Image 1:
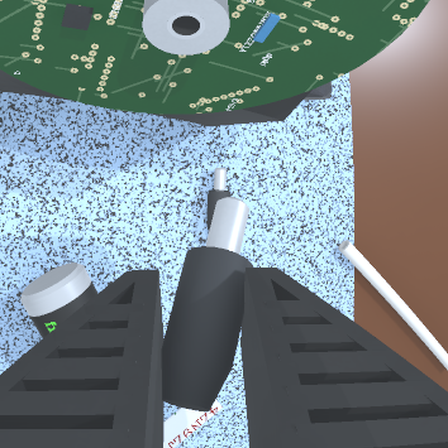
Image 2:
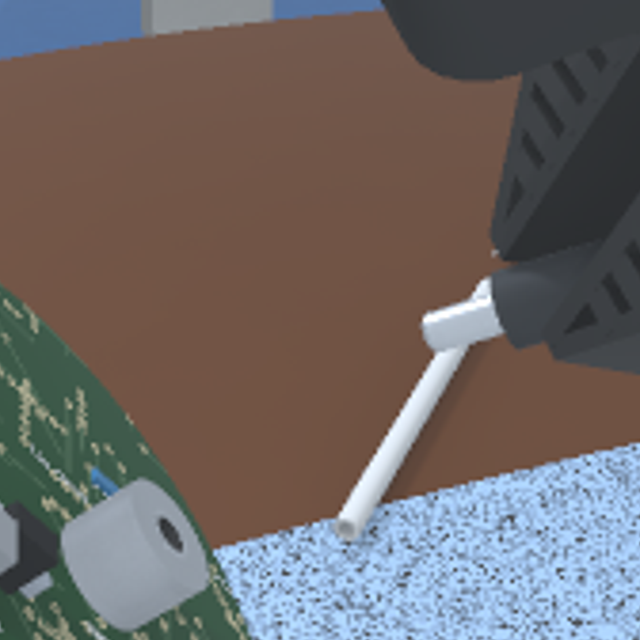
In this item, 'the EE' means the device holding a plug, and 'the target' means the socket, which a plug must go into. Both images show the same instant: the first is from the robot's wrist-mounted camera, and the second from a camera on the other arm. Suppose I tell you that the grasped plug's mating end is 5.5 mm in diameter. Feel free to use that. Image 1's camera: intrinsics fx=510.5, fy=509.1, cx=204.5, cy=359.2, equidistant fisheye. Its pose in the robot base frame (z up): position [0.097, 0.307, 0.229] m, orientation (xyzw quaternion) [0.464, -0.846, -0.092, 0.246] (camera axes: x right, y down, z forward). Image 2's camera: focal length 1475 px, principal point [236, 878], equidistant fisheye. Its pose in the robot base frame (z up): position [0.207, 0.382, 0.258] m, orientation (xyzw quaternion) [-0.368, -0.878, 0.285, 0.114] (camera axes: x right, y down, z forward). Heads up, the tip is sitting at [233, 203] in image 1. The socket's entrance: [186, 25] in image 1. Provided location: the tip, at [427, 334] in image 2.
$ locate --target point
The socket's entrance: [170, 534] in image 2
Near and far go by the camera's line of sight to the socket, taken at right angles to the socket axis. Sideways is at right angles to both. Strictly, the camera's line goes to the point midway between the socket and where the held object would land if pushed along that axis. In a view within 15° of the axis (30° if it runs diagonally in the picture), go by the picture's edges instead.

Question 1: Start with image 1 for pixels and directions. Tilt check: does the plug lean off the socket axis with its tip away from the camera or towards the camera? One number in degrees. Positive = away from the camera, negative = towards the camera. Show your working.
If it were straight, the plug would be seen about 60° from end-on
It's seen about 60° from end-on
Its back end leans 60 - 60 = 0°
Answer: 0
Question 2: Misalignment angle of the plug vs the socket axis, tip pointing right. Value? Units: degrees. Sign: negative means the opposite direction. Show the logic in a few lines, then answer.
Tip at [233, 203]
30 mm back along its center line: [191, 380]
If it were straight, that would be at [242, 385]
The difference has a component of 50.9 px left
At about 6.88 px/mm, that's 50.9 / 6.88 = 7.4 mm
Its back end leans asin(7.4 / 30) = 14° that way, so its tip points right
Answer: +14
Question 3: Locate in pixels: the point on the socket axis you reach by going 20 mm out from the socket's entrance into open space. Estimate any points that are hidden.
[186, 93]
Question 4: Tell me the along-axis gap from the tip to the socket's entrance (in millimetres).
43.7 mm
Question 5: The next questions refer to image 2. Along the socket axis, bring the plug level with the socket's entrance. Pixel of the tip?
[159, 493]
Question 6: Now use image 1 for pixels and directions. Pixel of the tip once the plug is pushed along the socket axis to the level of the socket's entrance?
[222, 28]
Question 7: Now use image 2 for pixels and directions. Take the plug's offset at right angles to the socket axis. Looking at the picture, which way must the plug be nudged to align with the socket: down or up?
Down
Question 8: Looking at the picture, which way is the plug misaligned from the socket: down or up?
Up
